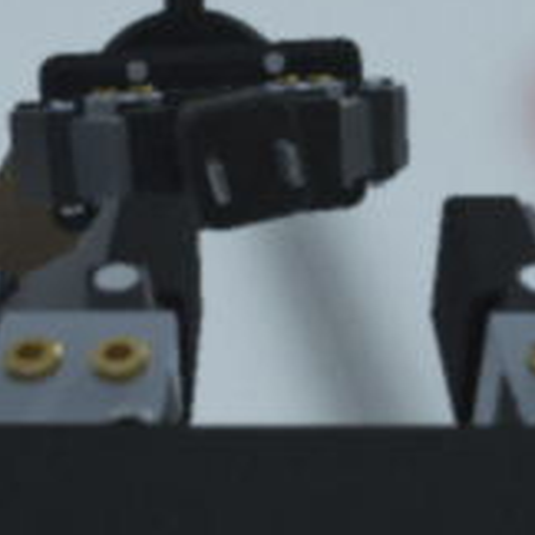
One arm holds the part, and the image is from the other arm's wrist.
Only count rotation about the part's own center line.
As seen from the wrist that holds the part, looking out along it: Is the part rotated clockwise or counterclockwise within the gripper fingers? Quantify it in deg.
clockwise, 8°
